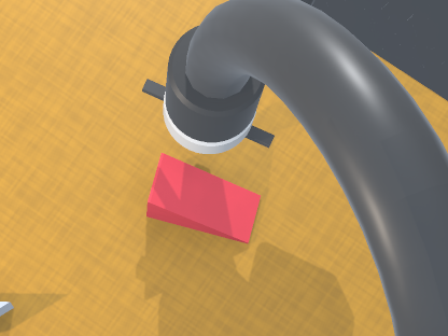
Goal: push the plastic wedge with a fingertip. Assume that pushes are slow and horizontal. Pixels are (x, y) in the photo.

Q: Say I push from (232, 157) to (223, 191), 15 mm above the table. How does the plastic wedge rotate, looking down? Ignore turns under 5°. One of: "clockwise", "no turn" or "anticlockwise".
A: clockwise
